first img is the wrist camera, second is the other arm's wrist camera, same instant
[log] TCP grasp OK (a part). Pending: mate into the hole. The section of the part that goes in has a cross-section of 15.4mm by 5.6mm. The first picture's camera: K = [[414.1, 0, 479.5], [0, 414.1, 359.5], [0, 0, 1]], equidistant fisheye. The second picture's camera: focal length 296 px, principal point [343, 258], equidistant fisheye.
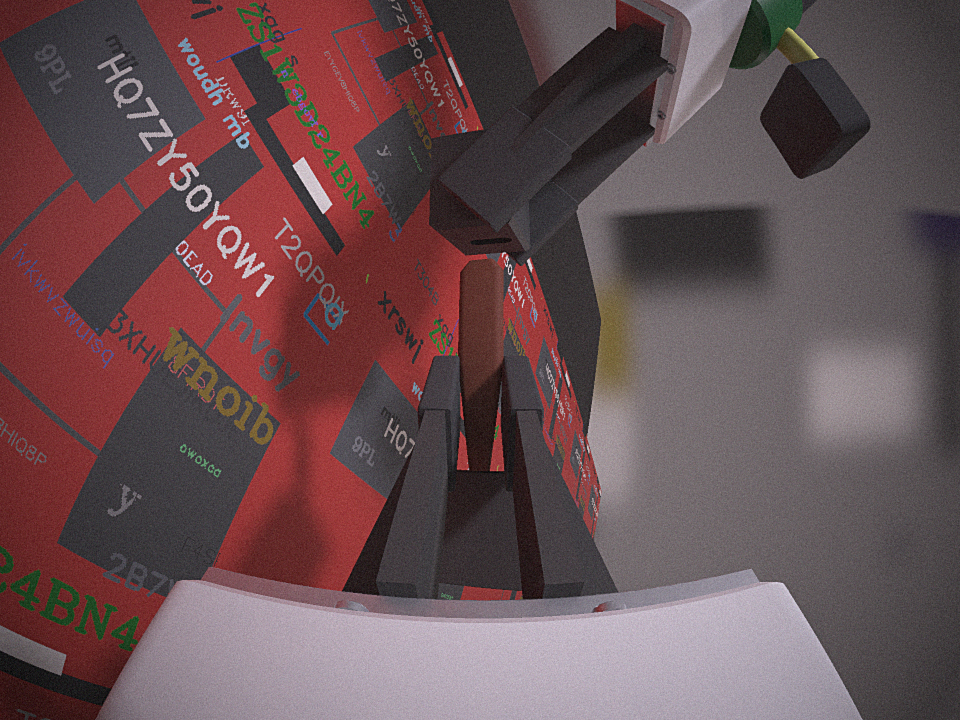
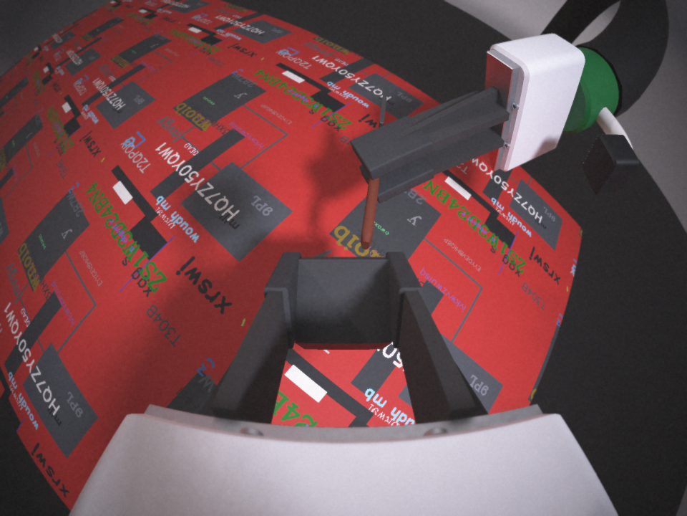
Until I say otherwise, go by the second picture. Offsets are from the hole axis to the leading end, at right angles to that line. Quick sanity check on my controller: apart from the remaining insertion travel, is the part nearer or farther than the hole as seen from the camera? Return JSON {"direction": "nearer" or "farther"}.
{"direction": "farther"}
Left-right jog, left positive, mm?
11.4 mm
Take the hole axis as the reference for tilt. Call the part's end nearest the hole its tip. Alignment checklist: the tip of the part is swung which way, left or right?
left
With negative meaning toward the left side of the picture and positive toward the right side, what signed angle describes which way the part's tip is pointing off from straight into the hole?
-9°
